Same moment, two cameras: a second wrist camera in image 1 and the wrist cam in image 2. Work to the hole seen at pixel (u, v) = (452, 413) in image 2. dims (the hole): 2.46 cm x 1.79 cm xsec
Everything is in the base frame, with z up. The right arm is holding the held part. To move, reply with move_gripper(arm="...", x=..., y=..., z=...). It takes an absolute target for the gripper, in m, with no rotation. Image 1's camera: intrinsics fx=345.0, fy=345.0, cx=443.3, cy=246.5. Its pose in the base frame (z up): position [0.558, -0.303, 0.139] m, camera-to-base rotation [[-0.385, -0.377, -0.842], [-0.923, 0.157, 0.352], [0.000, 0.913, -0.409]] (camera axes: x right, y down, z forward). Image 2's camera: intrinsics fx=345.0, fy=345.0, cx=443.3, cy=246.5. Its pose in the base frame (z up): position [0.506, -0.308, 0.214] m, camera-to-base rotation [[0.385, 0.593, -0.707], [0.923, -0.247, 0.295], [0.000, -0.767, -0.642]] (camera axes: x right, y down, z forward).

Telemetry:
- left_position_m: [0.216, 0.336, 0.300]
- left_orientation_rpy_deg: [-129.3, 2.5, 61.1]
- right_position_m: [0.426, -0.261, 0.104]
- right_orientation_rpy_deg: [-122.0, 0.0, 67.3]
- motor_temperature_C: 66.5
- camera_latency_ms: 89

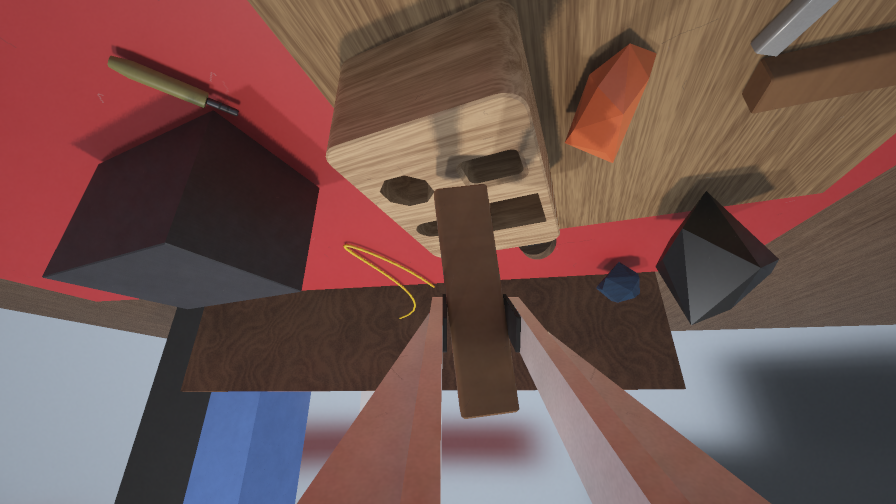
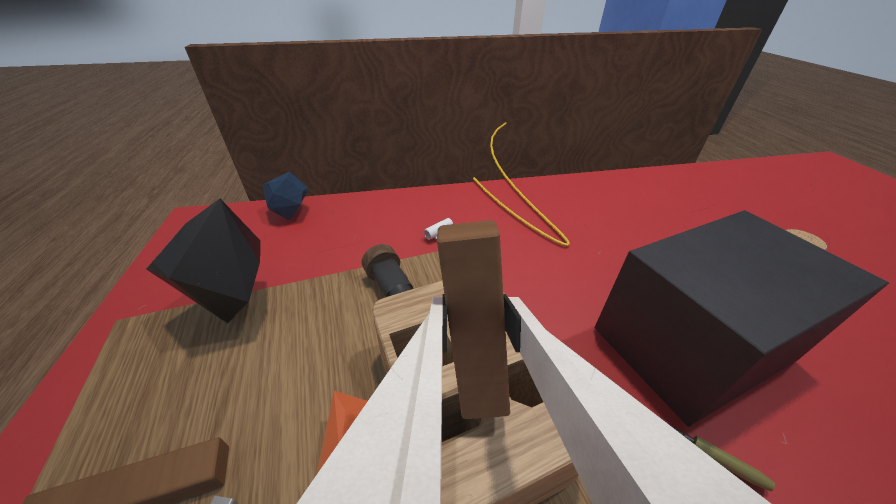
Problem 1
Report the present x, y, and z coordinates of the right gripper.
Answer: [0.426, -0.261, 0.104]
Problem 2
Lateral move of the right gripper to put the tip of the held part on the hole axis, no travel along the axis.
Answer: move_gripper(arm="right", x=0.420, y=-0.274, z=0.104)
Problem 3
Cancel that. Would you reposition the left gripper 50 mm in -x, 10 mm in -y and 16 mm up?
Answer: move_gripper(arm="left", x=0.166, y=0.326, z=0.316)
